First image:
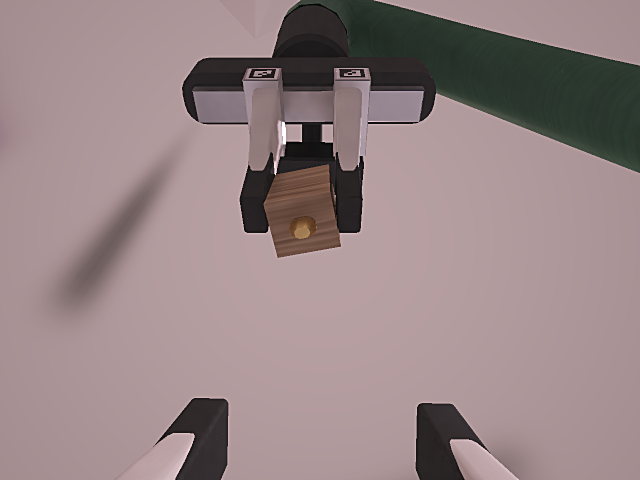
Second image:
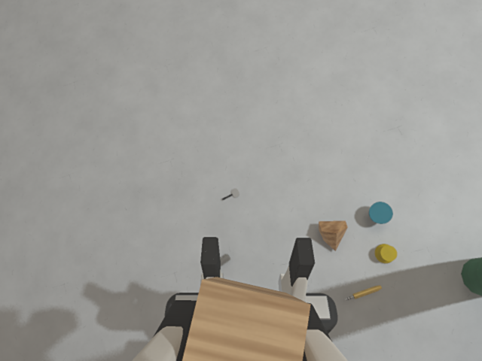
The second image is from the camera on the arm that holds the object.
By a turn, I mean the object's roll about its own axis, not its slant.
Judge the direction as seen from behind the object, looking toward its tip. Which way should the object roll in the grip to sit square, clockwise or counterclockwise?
counterclockwise
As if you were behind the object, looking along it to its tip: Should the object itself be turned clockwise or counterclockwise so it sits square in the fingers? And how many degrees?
counterclockwise, 11 deg
